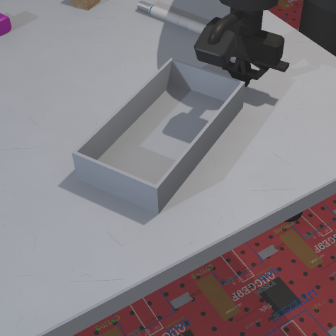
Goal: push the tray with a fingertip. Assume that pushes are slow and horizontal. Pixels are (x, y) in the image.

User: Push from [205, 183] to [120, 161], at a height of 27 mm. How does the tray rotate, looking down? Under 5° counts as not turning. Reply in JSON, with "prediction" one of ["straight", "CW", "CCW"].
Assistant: {"prediction": "CW"}
